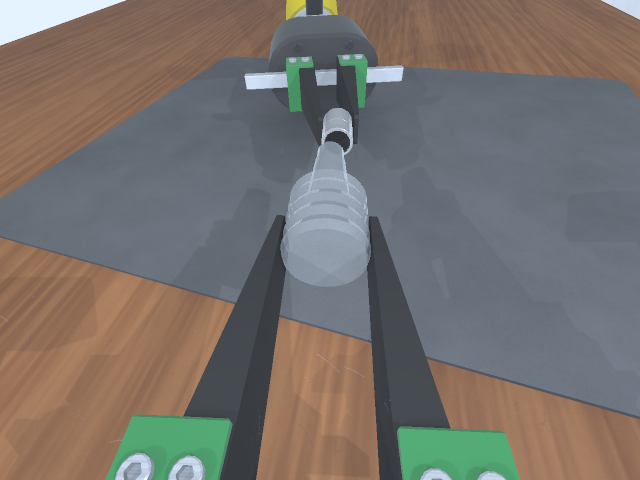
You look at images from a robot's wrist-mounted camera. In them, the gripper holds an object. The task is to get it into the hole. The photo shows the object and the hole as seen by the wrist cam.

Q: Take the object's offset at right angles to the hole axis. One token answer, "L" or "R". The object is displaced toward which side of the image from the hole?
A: L

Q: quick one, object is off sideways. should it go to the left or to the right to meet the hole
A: to the right

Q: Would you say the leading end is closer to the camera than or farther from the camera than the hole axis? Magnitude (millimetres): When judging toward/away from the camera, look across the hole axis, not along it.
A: closer, 6 mm
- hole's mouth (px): [337, 143]
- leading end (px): [330, 153]
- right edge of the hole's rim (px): [349, 143]
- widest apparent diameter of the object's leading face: 25 px
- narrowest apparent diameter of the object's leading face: 22 px
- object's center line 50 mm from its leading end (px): [326, 231]
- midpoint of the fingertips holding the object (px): [327, 231]
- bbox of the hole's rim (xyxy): [325, 132, 349, 153]
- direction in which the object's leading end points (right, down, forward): [0.05, -0.70, 0.72]
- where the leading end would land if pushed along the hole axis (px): [331, 131]
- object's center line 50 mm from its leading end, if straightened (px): [326, 231]
